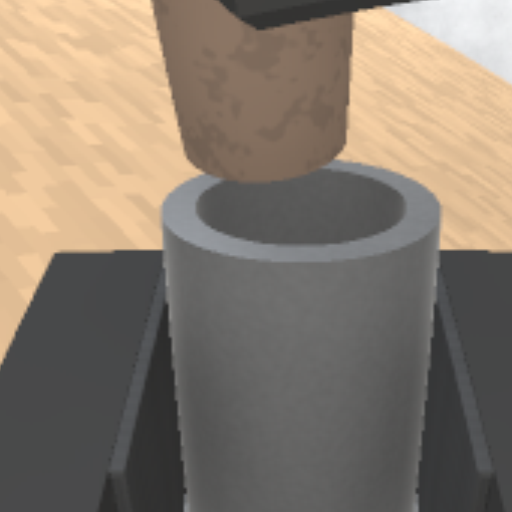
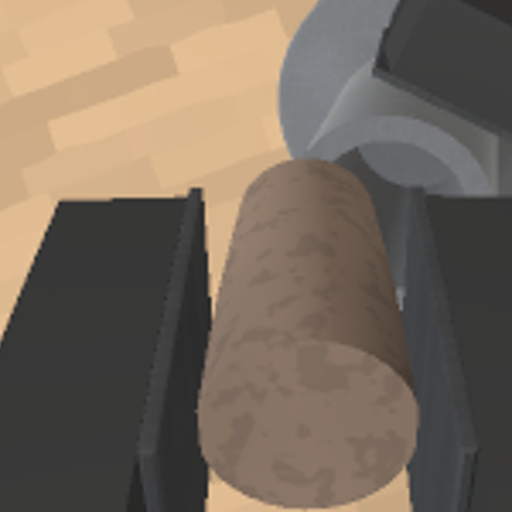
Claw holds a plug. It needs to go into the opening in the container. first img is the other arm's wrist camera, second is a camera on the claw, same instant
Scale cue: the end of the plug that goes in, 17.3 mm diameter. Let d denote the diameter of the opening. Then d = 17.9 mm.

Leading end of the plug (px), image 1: (264, 138)
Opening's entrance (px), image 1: (301, 202)
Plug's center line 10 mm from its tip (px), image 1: (257, 39)
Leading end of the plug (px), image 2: (306, 219)
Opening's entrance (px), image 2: (389, 217)
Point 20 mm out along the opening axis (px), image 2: (367, 294)
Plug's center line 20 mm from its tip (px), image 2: (307, 324)
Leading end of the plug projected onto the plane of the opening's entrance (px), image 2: (311, 209)
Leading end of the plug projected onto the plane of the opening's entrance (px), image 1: (265, 170)

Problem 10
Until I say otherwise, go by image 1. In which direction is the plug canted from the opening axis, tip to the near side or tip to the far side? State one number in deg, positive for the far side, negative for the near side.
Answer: 13

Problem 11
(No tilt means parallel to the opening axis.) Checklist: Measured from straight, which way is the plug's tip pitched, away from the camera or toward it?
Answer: The tip is pitched 13° away from the camera.

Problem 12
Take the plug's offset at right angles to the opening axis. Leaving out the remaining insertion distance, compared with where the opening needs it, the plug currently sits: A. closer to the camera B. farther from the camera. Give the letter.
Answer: B

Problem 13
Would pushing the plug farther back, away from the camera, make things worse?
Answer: Yes

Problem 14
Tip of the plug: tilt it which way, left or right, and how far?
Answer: 3° to the left
